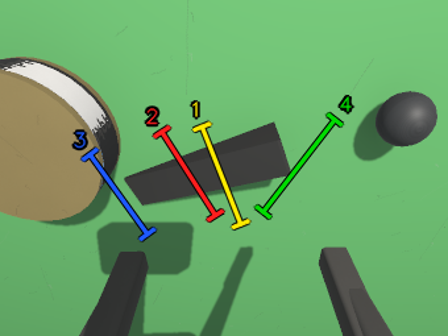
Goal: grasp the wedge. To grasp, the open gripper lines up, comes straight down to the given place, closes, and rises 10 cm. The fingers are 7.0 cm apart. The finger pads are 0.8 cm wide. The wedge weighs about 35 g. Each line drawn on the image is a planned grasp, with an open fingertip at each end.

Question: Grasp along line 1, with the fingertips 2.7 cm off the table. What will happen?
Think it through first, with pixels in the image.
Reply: Open fingertips: [201, 126] and [240, 224]
Way in: clear.
Between the pads: nothing. They close 0.7 cm short of it.
Answer: The fingers miss it, and close on air.
